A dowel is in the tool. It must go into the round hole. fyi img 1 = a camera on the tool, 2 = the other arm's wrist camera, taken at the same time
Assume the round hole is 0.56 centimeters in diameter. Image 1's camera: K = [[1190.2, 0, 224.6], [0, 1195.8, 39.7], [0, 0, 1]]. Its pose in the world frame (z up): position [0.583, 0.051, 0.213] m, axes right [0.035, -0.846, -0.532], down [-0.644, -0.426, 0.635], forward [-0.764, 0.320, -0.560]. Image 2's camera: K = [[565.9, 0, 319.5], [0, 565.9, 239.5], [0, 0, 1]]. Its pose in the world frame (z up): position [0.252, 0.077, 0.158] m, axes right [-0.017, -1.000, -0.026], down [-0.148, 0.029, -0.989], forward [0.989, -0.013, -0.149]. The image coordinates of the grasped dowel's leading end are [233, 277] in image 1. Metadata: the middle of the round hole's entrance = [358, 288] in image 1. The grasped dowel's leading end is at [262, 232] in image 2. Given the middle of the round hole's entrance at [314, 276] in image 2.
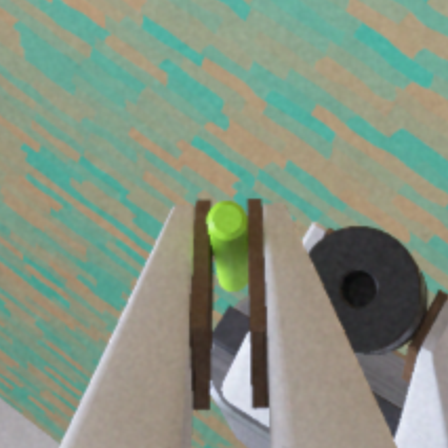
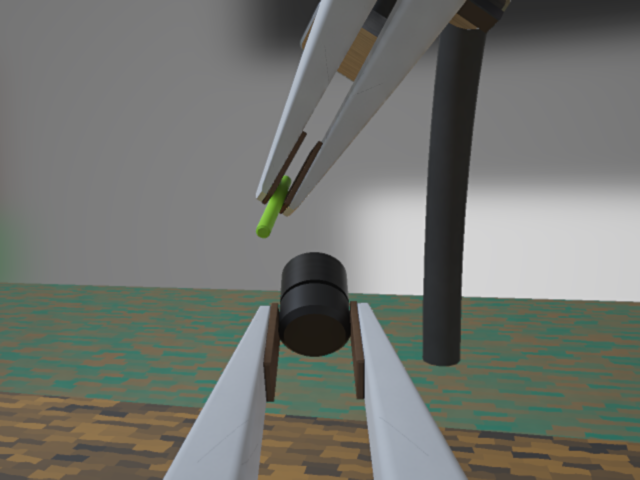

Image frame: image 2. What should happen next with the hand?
Swing the dowel's rear end 8° left and 8° toward the camera, pivoting on its tip. Shift the dowel 16 mm right and 6 mm away from the camera. Then slide it straight in.
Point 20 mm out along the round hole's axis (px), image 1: [344, 278]
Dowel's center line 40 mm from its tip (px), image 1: [227, 224]
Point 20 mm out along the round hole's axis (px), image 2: [313, 237]
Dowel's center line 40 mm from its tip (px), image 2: [284, 183]
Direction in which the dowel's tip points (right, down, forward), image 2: [-0.11, 0.46, -0.88]
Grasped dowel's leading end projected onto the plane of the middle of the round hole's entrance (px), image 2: [259, 257]
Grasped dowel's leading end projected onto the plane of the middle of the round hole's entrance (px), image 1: [249, 282]
